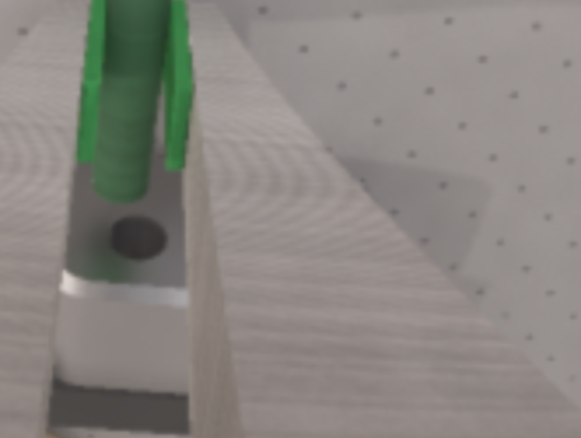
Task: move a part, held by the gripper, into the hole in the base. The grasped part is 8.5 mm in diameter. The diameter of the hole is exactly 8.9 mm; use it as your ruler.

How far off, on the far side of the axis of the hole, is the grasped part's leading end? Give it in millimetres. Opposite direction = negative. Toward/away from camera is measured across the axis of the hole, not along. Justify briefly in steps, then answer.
Tip at (120, 183), hole at (138, 237)
Gap along the axis ≈ 6.6 mm
Pushed straight in, it lands at (117, 213)
Its miss has a component of 21.5 px away from the camera
Scale that way ≈ 5.0 px/mm
Offset = 21.5 / 5.0 = 4.3 mm
Final answer: 4.3
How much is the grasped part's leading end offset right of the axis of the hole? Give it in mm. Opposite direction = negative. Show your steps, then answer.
Tip at (120, 183), hole at (138, 237)
Gap along the axis ≈ 6.6 mm
Pushed straight in, it lands at (117, 213)
Its miss has a component of 23.8 px left
Scale that way ≈ 6.66 px/mm
Offset = 23.8 / 6.66 = 3.6 mm
Final answer: -3.6
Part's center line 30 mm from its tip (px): (137, 20)
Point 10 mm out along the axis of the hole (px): (144, 192)
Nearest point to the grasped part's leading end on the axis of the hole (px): (142, 208)
